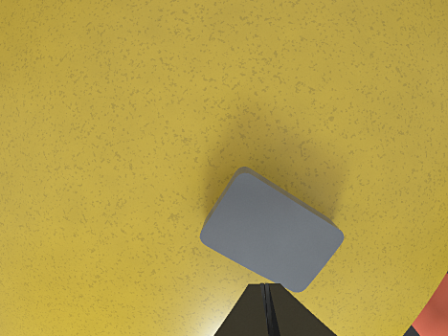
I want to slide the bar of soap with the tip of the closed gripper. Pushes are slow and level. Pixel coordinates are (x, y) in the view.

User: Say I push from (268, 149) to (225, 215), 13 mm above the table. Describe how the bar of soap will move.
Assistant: It slides, and turns counterclockwise by about 45° (seen from above).
